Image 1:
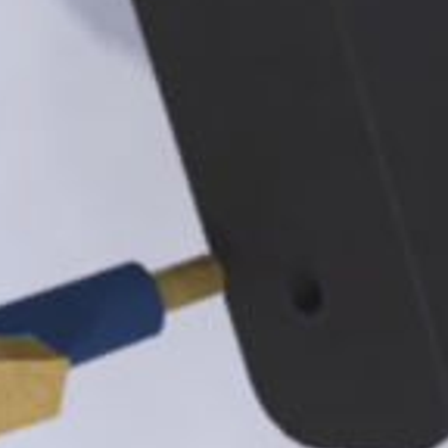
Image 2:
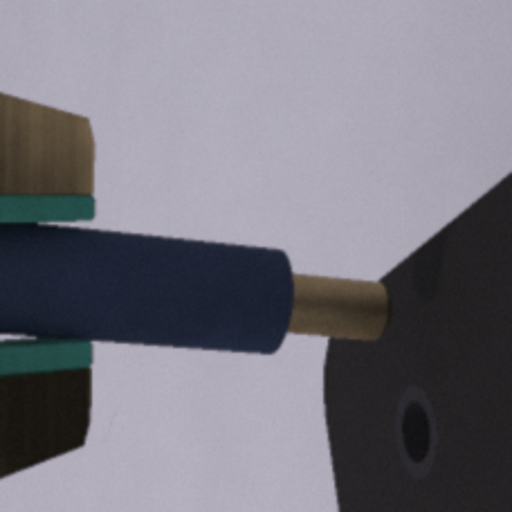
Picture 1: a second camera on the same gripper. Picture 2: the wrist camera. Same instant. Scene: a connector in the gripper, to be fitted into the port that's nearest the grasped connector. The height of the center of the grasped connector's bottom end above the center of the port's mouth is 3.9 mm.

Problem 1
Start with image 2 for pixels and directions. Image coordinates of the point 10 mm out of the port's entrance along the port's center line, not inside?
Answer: (319, 437)
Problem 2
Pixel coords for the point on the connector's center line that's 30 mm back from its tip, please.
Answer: (67, 282)
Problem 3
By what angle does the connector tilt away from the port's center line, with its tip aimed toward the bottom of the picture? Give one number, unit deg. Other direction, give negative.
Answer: 6
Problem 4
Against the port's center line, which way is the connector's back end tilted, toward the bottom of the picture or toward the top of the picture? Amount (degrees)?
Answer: Up, 6°
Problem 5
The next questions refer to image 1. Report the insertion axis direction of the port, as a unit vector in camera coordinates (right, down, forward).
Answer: [0.75, -0.30, 0.59]
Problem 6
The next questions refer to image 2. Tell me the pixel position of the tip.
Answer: (382, 311)
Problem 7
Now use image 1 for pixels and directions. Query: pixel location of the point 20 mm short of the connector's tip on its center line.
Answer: (77, 322)
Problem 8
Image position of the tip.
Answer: (216, 271)
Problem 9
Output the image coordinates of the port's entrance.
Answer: (304, 292)
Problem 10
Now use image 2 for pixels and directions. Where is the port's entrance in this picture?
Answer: (416, 431)
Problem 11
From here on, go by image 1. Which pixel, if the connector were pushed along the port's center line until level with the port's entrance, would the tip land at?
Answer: (239, 262)
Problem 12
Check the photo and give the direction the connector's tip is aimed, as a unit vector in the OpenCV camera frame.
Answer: [0.82, -0.28, 0.50]
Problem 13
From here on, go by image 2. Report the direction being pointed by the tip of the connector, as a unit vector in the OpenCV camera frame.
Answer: [0.91, 0.12, 0.39]
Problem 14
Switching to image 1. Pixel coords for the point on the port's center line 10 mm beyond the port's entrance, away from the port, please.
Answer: (243, 320)
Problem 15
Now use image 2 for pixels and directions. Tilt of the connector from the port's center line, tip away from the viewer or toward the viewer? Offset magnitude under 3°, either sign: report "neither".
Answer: neither
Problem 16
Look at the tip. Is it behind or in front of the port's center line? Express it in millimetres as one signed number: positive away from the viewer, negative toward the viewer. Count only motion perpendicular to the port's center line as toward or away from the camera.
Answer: -2.0
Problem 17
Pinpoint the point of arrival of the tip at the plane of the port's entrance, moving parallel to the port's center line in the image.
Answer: (419, 310)
